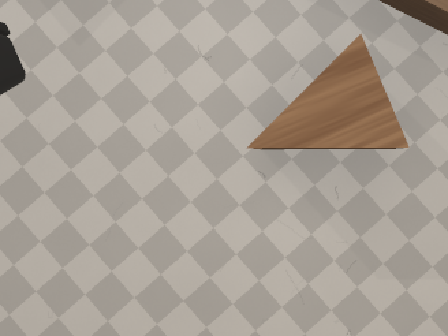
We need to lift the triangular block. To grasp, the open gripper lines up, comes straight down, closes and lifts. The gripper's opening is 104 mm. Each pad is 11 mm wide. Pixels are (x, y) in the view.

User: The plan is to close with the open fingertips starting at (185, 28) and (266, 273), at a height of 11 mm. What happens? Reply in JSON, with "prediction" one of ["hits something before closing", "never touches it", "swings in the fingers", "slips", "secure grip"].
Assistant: {"prediction": "never touches it"}
